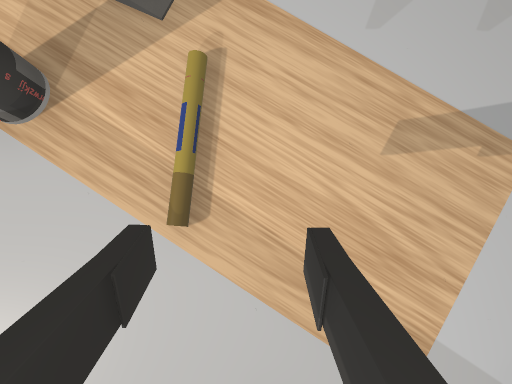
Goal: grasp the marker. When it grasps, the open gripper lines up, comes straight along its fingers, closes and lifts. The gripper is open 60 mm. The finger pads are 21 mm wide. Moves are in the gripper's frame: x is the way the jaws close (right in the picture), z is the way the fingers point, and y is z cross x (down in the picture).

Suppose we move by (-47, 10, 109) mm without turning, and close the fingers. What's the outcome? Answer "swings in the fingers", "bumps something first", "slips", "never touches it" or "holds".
holds

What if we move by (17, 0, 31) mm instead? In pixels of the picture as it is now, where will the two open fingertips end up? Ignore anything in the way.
(209, 212) and (329, 214)

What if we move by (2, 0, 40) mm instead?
(182, 205) and (296, 207)
